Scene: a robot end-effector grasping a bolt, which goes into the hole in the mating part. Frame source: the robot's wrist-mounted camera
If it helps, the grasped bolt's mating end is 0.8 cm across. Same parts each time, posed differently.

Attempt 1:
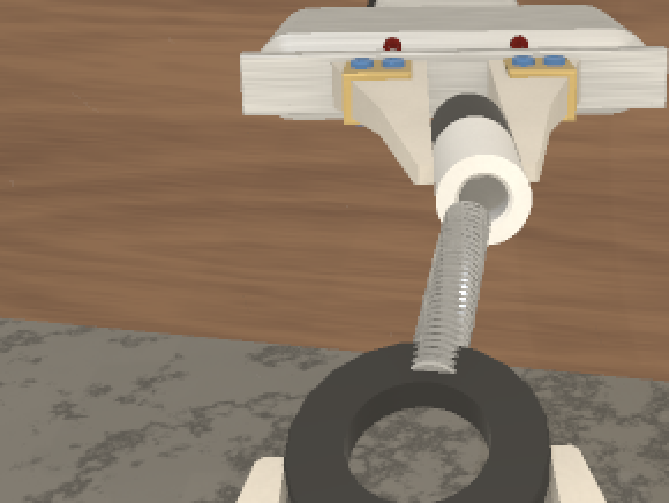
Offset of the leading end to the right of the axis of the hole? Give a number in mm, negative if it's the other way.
-3
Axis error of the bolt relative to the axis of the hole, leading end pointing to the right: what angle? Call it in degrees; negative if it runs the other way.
+14
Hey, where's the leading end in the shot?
(467, 218)
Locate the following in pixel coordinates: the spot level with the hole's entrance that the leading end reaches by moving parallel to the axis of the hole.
(465, 204)
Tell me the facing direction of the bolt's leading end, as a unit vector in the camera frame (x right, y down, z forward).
[0.13, -0.50, 0.85]

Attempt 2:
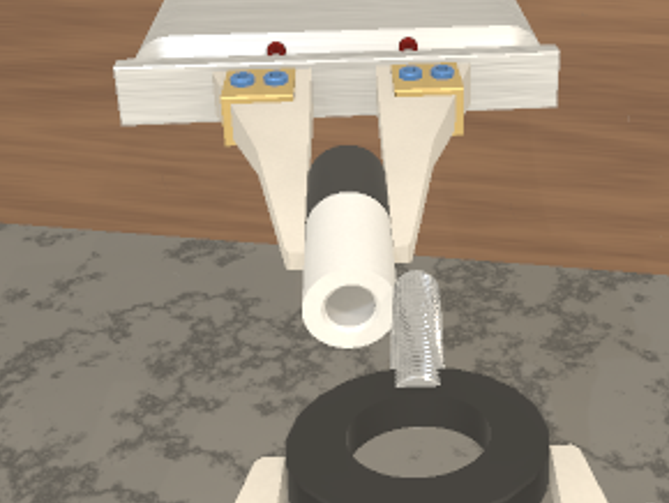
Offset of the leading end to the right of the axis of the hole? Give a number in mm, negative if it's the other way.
+11
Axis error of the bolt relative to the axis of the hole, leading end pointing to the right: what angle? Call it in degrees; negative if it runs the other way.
+4
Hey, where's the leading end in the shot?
(416, 291)
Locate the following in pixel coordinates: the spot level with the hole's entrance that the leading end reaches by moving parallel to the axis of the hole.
(415, 287)
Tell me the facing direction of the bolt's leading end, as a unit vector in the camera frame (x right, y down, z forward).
[-0.07, -0.21, 0.98]

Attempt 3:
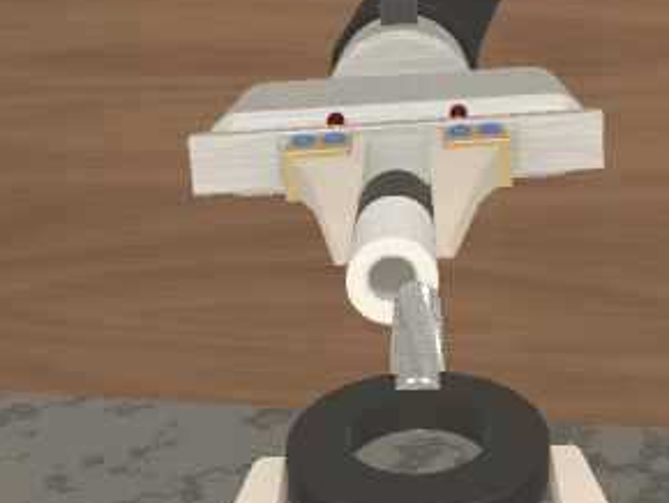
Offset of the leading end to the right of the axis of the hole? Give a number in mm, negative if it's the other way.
+4
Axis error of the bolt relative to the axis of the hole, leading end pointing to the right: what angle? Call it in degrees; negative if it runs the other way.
0
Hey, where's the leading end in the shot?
(416, 302)
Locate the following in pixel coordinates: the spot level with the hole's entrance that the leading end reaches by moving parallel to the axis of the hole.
(416, 283)
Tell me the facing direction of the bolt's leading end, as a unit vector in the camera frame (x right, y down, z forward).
[-0.06, -0.17, 0.98]

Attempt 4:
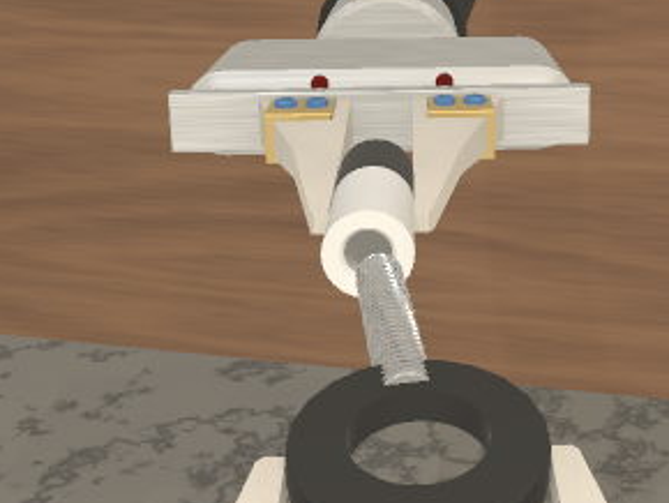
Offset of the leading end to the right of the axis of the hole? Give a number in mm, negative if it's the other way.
+2
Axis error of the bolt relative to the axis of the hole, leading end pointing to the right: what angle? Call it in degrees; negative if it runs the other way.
-8
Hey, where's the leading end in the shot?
(378, 273)
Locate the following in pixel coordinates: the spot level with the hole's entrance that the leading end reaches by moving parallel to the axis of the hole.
(380, 254)
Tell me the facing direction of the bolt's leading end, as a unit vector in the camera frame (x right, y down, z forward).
[-0.20, -0.29, 0.94]

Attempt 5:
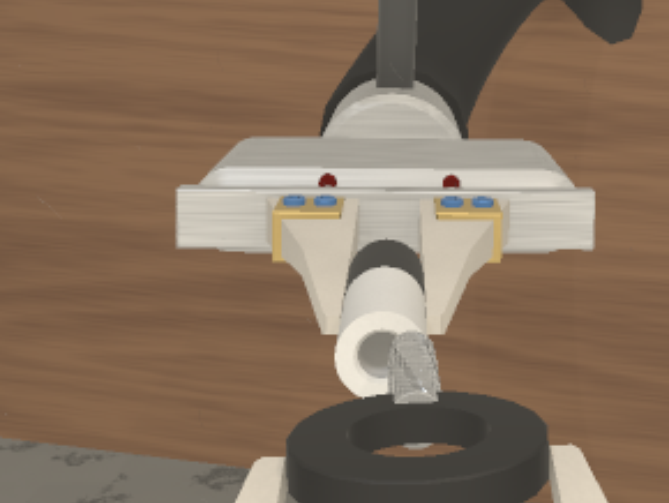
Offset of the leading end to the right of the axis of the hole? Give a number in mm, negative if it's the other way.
+5
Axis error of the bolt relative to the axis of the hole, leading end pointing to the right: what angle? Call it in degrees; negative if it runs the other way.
0
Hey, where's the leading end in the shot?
(411, 353)
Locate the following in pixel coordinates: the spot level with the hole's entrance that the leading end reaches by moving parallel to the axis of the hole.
(411, 343)
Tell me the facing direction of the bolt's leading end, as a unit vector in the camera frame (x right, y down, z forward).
[-0.08, 0.03, 1.00]

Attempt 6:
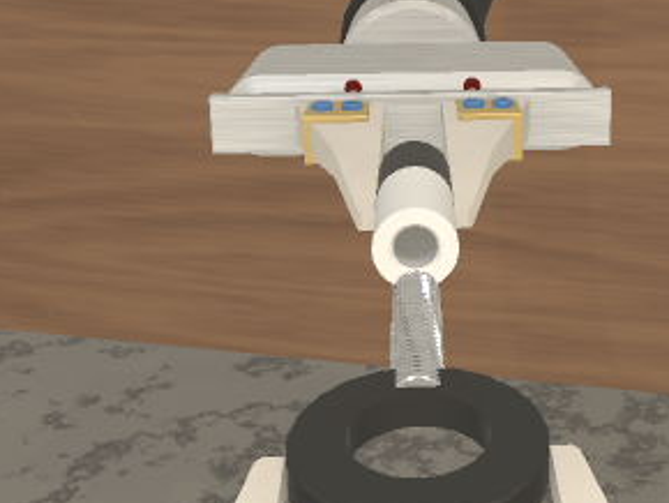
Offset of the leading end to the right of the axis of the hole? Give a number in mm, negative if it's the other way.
0
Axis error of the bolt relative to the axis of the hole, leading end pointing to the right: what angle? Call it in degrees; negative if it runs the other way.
0
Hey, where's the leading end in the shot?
(416, 291)
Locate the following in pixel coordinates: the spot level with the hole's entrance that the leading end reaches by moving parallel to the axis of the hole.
(415, 249)
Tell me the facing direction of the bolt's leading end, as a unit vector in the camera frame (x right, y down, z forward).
[-0.07, -0.21, 0.98]

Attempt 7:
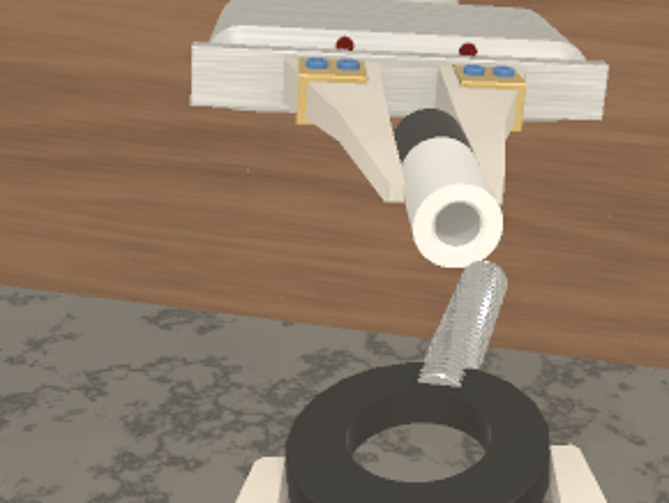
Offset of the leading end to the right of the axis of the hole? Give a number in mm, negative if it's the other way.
+1
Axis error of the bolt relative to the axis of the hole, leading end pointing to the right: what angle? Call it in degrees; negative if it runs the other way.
+19
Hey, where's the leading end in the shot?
(484, 281)
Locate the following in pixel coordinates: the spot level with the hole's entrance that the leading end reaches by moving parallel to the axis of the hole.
(471, 247)
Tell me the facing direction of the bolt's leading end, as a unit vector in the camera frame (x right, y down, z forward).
[0.19, -0.26, 0.95]

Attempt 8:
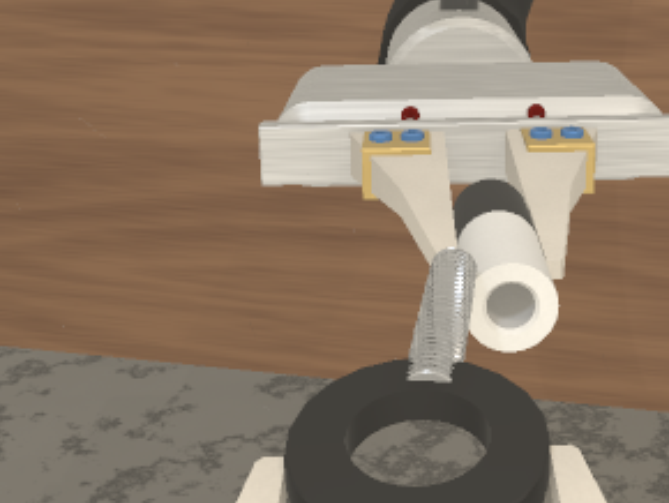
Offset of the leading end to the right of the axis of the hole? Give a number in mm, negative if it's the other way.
-8
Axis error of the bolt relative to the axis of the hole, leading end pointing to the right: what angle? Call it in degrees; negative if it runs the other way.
+9
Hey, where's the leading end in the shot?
(454, 267)
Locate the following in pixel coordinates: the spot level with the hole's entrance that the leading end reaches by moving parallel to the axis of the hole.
(453, 265)
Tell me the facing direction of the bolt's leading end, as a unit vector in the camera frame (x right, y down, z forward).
[0.08, -0.31, 0.95]
